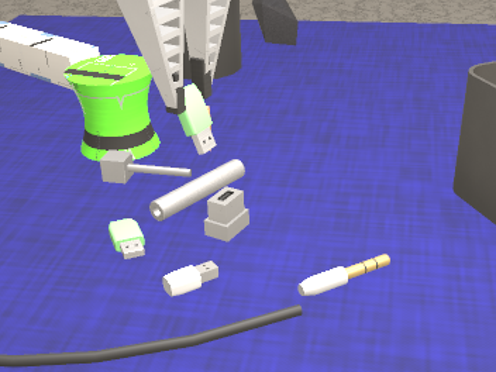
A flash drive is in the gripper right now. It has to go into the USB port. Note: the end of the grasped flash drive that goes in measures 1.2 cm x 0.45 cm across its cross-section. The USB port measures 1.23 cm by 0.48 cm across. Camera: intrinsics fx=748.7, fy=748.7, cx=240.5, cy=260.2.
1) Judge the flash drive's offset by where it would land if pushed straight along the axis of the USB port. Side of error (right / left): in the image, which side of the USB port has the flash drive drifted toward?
Left
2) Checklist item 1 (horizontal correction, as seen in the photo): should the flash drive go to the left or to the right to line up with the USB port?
Right
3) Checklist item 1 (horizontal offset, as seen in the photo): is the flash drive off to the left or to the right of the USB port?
Left
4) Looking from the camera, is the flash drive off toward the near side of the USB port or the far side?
Near side
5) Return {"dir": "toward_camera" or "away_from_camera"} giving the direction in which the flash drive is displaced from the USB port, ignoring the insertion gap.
{"dir": "toward_camera"}
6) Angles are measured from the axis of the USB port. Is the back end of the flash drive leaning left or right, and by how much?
Left, 18°
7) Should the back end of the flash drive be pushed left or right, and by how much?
Right, 18°
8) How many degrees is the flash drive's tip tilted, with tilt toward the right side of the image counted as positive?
18°
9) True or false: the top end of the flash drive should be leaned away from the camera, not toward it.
False
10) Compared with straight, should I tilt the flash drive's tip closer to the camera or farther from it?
Farther from the camera.
